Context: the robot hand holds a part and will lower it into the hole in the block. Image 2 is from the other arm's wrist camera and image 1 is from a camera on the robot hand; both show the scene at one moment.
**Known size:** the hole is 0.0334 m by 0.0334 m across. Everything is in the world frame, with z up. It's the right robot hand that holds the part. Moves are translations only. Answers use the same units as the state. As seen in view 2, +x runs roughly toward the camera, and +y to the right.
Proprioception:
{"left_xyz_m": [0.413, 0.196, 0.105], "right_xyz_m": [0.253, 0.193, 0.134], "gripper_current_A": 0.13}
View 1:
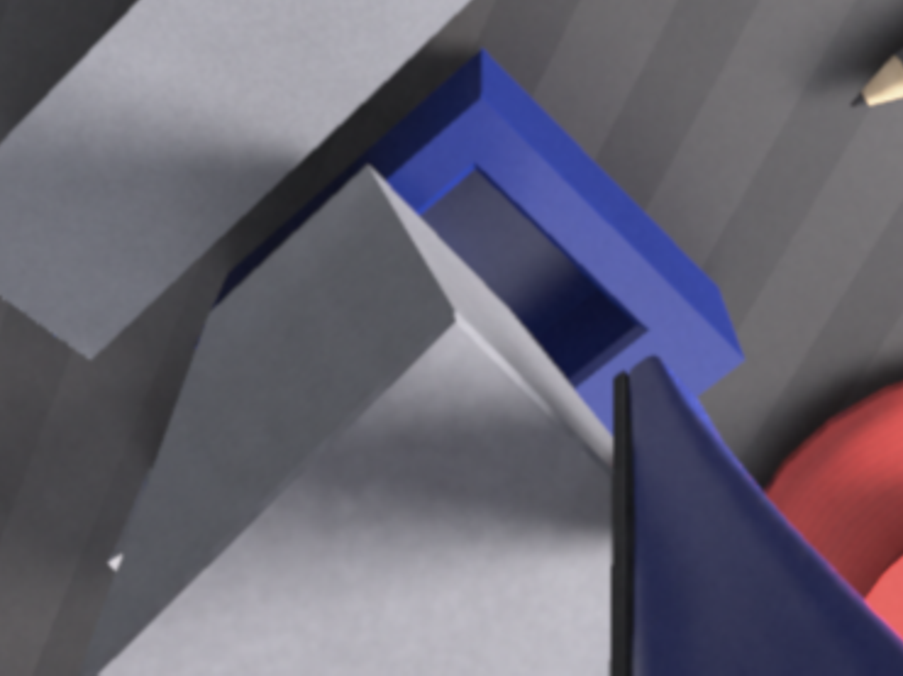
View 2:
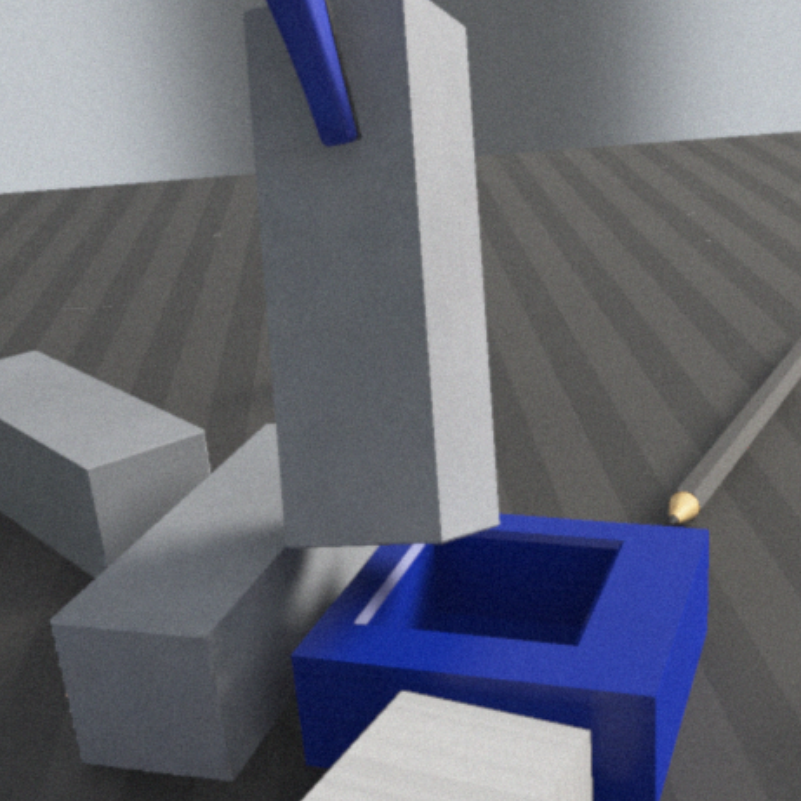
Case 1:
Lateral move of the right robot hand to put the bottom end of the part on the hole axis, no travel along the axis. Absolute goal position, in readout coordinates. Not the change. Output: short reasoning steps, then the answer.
Now at [0.253, 0.193, 0.134]
Move by [0.001, 0.016, 0.000]
x: 0.253 + 0.001 = 0.254
y: 0.193 + 0.016 = 0.209
z: 0.134 + 0.000 = 0.134
Answer: [0.254, 0.209, 0.134]

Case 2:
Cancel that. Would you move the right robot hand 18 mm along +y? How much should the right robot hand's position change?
[0.000, 0.018, 0.000]
